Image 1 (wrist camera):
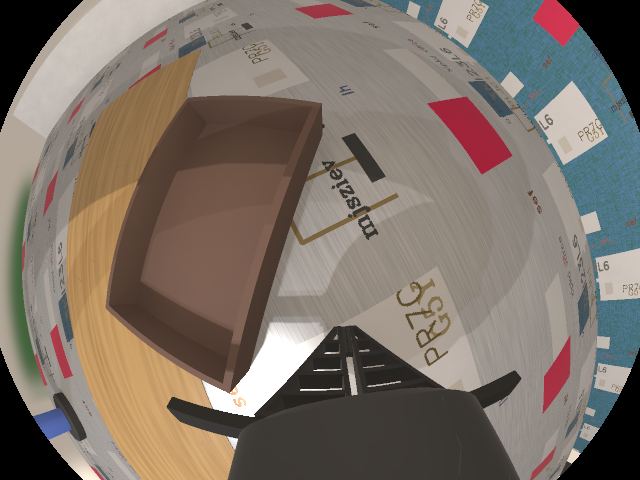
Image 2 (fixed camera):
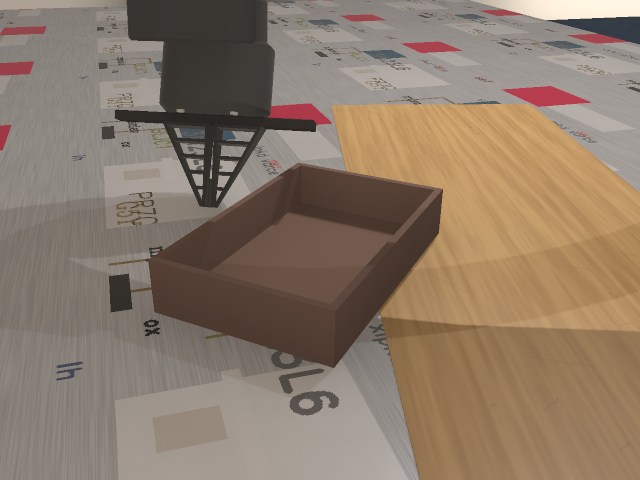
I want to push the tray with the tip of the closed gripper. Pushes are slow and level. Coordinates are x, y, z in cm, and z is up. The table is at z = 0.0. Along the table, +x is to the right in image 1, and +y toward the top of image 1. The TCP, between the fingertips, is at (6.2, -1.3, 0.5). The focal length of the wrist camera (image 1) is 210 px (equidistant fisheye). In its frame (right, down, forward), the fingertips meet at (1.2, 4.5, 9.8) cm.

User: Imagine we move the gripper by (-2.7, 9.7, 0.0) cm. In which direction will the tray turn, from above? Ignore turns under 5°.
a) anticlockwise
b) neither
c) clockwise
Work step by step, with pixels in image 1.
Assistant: The push goes from (344, 328) to (295, 153).
In image 1, it goes mostly up.
The center of mass is at (202, 219). Projected to the push's height, it's at (206, 221).
The push's line passes right of the center of mass.
Pushing up, right of the center of mass, turns it counterclockwise.
Answer: a

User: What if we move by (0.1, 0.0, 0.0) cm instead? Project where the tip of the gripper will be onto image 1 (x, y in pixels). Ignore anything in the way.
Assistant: (345, 328)

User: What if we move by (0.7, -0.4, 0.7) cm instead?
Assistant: (360, 340)
